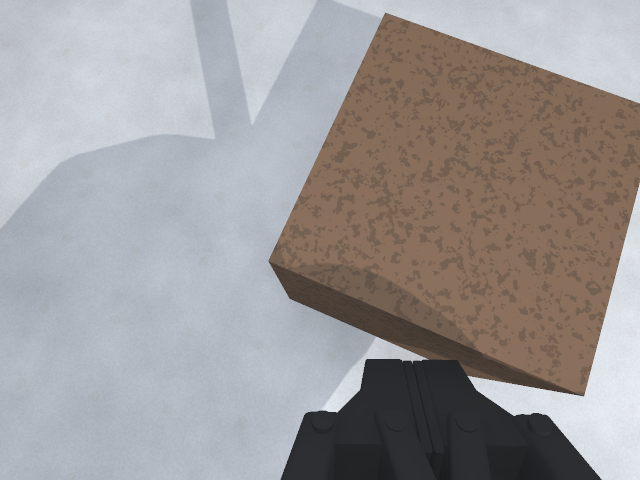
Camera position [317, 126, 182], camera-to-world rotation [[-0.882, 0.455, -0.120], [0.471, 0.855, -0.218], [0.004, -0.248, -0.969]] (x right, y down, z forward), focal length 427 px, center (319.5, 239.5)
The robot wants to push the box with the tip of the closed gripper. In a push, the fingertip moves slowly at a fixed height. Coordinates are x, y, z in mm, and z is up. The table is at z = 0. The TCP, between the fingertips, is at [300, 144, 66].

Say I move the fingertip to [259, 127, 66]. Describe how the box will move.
It slides, and turns counterclockwise by about 30° (seen from above).
